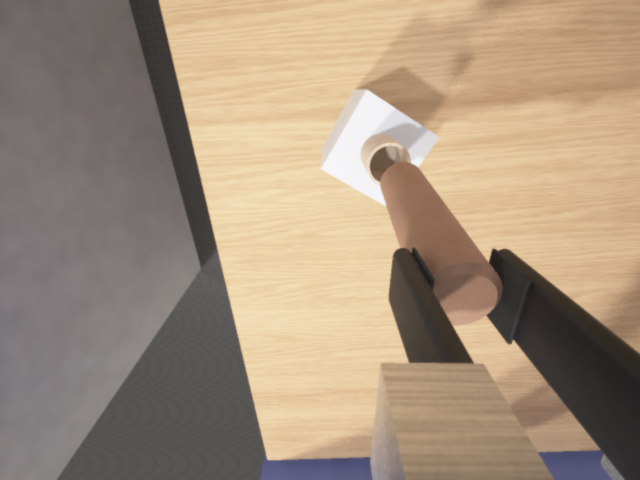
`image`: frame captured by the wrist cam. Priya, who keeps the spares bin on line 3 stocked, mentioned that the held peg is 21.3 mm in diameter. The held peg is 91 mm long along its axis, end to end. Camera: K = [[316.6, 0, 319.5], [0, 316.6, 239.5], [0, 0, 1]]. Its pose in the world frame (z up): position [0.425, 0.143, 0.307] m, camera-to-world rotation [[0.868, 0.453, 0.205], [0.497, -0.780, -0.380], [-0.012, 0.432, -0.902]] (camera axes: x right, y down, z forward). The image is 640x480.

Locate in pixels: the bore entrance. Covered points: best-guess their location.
(388, 165)

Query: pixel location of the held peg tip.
(400, 181)

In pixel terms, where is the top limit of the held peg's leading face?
(403, 164)

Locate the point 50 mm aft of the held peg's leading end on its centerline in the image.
(424, 227)

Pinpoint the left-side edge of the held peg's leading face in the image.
(383, 181)

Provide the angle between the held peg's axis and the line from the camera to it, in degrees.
23°

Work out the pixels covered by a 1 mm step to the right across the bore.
1.8

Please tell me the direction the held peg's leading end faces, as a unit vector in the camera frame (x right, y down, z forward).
[0.05, -0.50, 0.86]

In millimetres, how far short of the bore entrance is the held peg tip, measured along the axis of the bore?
24 mm

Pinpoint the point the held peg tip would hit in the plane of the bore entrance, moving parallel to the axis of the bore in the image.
(391, 170)

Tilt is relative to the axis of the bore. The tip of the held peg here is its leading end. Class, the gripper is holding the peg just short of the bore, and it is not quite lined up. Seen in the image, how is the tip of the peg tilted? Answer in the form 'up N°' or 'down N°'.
up 4°

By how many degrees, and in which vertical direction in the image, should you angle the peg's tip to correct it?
4° down

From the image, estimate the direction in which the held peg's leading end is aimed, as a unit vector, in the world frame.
[-0.01, 0.08, -1.00]

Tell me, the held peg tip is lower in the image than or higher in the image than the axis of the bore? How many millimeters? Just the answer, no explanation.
Lower, 3 mm

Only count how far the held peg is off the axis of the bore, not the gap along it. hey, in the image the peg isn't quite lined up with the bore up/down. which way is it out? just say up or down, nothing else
down

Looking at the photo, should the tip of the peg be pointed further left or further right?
It should be pointed further left.

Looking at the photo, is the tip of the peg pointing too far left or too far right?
It's pointing too far right.

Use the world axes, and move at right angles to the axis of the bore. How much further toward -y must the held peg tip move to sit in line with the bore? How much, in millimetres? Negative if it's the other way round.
-2

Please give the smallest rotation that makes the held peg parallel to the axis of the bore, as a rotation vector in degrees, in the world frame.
[-5, -1, 0]

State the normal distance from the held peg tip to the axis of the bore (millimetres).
4 mm
